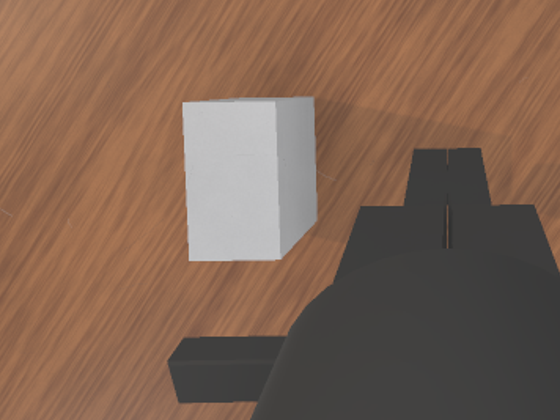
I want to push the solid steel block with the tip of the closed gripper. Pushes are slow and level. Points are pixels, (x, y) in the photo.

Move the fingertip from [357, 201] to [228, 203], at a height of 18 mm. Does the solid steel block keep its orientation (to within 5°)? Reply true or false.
false
